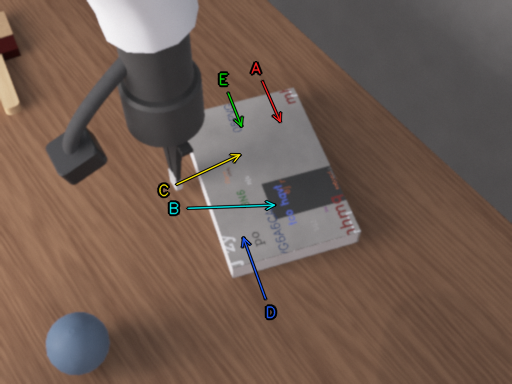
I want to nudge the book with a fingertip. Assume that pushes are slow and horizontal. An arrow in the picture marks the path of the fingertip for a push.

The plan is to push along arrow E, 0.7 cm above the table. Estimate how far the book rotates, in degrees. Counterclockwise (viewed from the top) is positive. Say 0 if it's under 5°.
0
